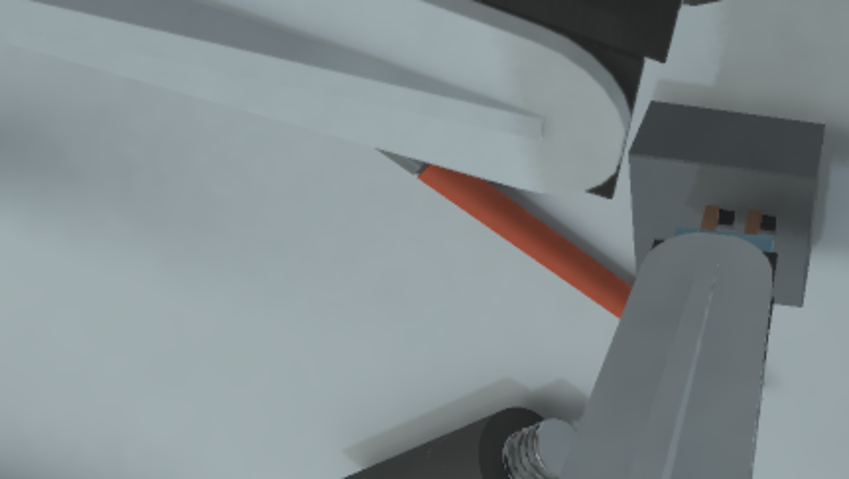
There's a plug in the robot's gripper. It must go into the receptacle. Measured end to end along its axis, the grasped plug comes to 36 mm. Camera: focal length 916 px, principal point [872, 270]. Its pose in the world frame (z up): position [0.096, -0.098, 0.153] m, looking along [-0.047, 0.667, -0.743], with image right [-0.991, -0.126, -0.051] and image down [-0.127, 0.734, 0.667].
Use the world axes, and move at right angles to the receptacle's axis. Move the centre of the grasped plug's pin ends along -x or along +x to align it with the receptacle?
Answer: -x
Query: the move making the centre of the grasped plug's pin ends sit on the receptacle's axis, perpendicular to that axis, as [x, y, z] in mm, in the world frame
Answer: [-2.1, 2.1, 0.0]
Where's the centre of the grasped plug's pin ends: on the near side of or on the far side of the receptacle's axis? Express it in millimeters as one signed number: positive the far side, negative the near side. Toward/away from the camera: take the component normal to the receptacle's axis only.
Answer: -1.7
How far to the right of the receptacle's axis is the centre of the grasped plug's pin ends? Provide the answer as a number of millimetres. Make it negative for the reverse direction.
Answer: -2.5
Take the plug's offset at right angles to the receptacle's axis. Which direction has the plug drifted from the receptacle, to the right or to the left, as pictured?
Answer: It has drifted to the left.
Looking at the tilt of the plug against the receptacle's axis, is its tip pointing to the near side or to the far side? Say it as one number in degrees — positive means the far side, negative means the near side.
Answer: 2
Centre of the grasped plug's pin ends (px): [733, 212]
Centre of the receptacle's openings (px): [745, 221]
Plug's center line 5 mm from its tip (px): [730, 229]
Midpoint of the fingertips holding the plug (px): [716, 269]
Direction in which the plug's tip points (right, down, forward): [0.03, -0.65, 0.76]
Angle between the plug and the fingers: 0°
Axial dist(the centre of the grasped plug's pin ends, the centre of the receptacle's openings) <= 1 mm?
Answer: Yes
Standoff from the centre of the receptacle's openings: 0.3 mm
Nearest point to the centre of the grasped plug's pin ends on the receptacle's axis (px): [744, 222]
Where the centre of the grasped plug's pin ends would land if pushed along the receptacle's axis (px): [734, 211]
